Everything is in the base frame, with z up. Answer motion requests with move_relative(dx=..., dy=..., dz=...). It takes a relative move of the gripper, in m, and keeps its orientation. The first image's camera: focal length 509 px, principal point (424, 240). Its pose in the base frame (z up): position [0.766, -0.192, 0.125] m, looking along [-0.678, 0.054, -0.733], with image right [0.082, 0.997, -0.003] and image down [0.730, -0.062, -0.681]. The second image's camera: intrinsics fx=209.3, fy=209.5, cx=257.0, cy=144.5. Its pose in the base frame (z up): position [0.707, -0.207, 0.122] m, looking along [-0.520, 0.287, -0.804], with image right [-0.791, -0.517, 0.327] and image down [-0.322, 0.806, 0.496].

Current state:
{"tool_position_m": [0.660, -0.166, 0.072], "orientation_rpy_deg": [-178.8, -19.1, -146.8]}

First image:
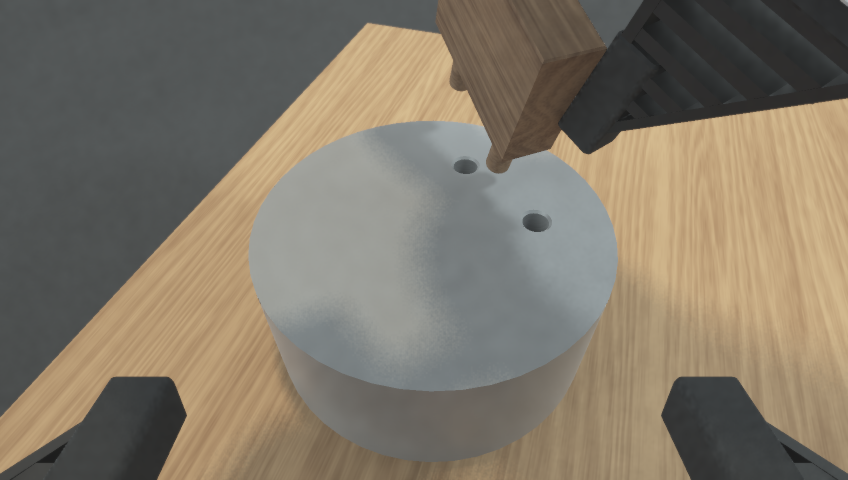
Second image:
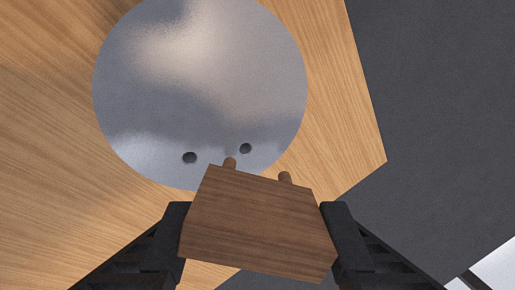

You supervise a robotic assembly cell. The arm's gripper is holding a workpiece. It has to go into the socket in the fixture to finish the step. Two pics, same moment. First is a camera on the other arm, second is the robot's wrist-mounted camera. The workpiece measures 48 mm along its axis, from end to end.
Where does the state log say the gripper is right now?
[0.660, -0.166, 0.072]
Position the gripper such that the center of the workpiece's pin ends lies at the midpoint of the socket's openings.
move_relative(dx=0.017, dy=0.003, dz=-0.010)
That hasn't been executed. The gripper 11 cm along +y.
move_relative(dx=0.000, dy=0.110, dz=0.000)
